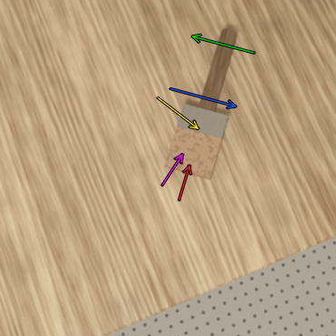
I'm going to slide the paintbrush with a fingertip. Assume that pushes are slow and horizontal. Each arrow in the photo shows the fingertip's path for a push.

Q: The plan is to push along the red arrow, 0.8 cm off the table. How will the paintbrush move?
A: It slides along with almost no turn.
